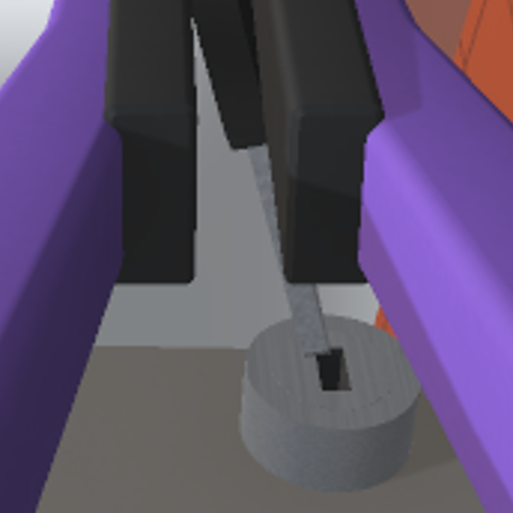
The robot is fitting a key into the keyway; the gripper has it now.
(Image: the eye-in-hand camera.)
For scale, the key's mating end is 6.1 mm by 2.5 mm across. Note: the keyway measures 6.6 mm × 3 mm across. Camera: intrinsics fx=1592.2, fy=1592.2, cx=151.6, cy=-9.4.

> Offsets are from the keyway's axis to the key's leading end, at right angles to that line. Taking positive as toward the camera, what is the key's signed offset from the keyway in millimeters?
+2 mm
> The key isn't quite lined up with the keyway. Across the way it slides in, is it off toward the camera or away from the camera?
toward
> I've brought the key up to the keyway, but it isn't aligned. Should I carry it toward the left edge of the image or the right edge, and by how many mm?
The right edge, 2 mm
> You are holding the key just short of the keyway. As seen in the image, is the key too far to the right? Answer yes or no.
No
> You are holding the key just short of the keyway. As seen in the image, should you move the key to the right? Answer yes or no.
Yes
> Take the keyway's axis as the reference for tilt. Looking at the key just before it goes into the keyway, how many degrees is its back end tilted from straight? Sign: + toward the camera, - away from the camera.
+13°
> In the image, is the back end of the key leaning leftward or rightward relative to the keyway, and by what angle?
Leftward, 13°
